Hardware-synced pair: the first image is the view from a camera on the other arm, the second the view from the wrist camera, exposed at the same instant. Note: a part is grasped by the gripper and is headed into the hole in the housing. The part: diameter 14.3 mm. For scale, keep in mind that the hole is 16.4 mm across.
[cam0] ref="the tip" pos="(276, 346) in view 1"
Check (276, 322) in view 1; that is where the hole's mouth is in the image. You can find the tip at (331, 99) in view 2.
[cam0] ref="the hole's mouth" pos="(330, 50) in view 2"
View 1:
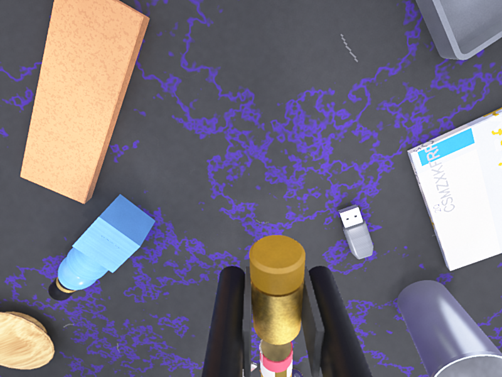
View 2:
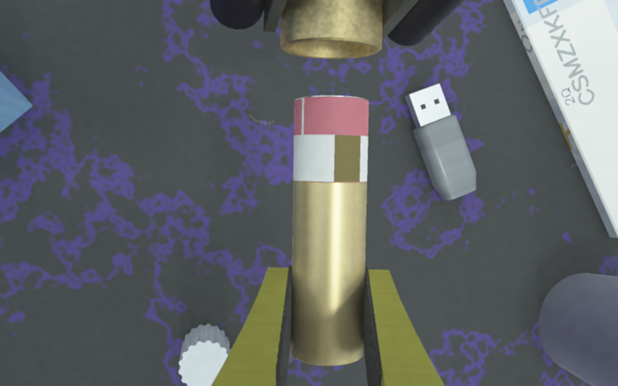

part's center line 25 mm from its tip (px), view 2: (329, 228)
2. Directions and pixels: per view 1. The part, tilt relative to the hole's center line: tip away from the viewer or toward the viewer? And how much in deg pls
0°
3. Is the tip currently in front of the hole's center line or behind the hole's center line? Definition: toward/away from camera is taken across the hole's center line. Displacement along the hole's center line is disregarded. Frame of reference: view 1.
in front
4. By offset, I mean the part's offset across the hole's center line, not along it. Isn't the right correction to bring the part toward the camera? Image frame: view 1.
No
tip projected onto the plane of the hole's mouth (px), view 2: (332, 46)
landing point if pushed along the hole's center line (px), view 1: (276, 331)
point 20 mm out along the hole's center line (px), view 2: (328, 151)
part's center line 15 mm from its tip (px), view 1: (276, 365)
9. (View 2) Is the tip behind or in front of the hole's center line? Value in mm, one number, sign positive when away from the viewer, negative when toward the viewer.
-4
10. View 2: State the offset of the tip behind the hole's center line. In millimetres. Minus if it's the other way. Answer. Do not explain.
-4
